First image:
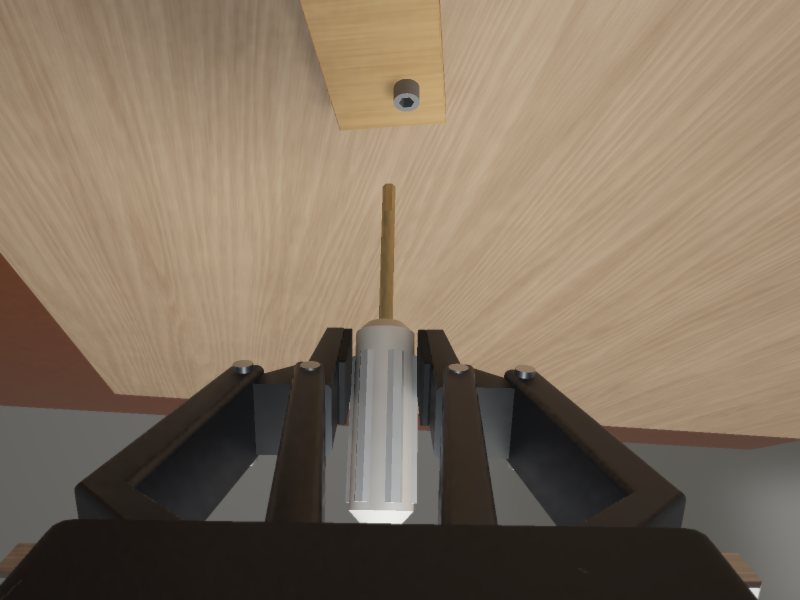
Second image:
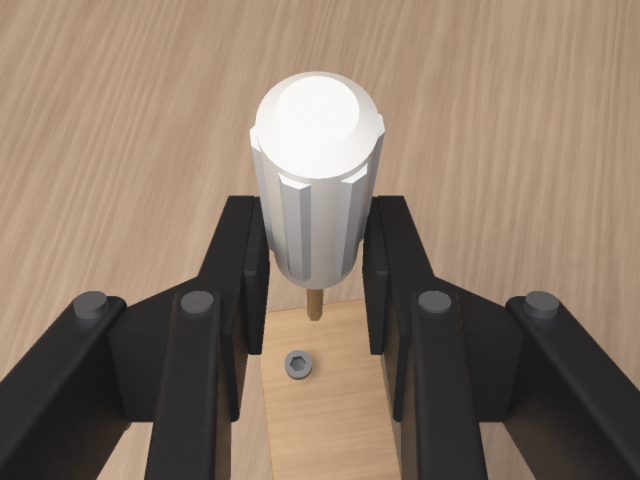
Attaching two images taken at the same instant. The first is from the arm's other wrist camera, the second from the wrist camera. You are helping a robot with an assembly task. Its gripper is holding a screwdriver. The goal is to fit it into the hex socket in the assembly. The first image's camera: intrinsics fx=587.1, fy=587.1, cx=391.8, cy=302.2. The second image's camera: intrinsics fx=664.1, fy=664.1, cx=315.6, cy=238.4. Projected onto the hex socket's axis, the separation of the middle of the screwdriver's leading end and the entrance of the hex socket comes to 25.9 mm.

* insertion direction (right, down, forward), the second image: [0.00, 0.33, 0.94]
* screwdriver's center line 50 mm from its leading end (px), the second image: (315, 250)
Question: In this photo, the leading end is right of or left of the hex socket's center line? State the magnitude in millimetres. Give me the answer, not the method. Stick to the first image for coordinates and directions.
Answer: left, 5.4 mm
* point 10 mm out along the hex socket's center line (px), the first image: (406, 127)
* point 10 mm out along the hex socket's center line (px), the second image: (297, 358)
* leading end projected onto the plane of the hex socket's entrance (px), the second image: (314, 333)
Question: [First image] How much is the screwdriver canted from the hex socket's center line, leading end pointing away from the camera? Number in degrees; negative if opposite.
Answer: -3
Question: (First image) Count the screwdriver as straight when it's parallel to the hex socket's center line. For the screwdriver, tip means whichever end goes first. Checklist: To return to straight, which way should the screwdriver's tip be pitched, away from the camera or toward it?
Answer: The tip should be pitched 3° away from the camera.
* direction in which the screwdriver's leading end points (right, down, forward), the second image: [-0.01, 0.37, 0.93]
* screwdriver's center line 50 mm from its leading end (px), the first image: (385, 333)
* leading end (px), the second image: (314, 315)
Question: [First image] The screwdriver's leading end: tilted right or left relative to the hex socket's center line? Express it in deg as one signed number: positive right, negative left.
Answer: 0
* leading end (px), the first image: (389, 185)
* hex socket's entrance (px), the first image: (406, 102)
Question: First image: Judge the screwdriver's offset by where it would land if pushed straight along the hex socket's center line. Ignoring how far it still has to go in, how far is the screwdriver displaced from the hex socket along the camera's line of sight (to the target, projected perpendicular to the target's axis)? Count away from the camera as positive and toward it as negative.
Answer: +9.3 mm
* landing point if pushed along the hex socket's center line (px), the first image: (390, 121)
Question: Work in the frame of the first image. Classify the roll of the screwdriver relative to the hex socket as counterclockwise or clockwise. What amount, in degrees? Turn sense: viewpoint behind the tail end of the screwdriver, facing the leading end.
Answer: clockwise, 8°
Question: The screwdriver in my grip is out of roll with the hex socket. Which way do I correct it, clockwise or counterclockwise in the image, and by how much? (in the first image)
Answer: Counterclockwise, by 8°.
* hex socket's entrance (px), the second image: (298, 363)
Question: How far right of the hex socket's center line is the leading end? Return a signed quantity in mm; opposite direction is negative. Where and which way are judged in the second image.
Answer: +5.2
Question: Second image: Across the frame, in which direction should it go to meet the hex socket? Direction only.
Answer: left
